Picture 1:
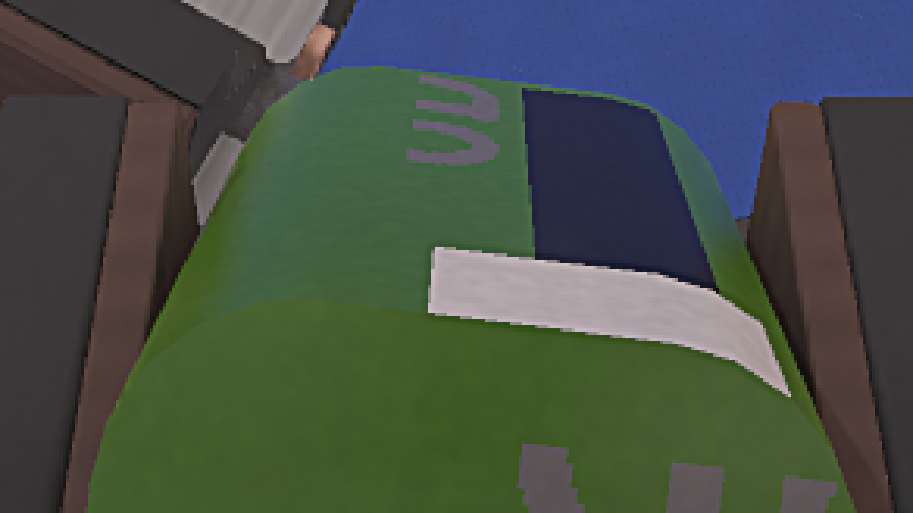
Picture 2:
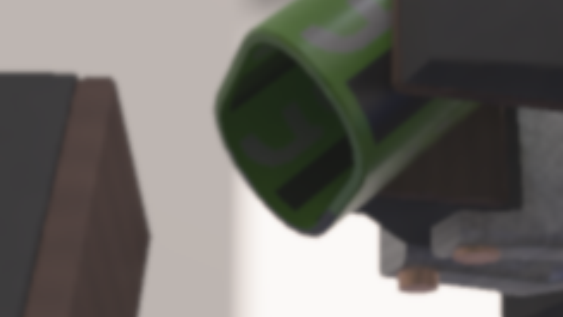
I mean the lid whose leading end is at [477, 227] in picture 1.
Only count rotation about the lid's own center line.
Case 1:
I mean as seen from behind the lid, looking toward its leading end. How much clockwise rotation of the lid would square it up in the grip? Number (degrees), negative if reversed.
-7
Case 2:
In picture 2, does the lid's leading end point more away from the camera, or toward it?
Toward
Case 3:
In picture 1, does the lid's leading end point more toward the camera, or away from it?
Away
